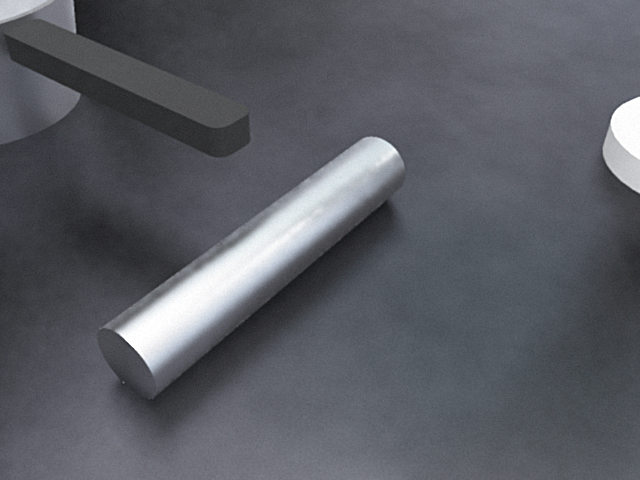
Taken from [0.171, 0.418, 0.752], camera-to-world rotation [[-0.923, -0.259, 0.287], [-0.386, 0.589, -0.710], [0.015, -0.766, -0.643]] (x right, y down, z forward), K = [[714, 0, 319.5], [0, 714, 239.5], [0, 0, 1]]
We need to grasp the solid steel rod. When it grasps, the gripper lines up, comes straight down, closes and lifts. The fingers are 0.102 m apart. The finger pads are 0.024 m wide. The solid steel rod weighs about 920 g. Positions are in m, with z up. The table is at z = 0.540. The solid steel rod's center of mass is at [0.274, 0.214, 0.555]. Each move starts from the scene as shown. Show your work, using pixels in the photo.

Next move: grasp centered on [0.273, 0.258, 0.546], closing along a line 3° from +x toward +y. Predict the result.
Open fingertips: [111, 303] and [352, 373]
Their height above the table: 0.006 m
Way in: clear.
The fingers overlap it by 0.025 m from their tips.
Width at the pads: 0.037 m
Once gripped, the pads press on it about 15° from head-on.
Weight: about 920 g
Center of mass: [273, 248], 0.047 m horizontally from the middle of where it's gripped
That's more twist than the pads can resist.
Answer: It swings in the fingers, since they grip too far from its center of mass.

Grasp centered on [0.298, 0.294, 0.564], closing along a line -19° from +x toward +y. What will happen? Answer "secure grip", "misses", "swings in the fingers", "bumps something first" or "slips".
Open fingertips: [27, 282] and [205, 437]
Their height above the table: 0.024 m
Way in: clear.
The fingers overlap it by 0.007 m from their tips.
They meet a corner or a slope.
That's too steep for friction to hold.
Answer: slips
